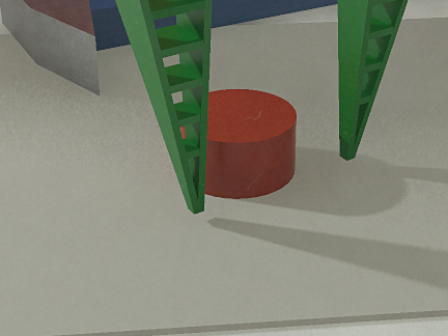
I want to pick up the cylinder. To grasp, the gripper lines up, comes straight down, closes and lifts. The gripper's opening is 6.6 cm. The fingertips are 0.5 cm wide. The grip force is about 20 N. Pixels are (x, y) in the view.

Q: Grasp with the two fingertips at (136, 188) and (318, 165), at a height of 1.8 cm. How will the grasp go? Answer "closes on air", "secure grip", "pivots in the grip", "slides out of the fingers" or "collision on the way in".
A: closes on air
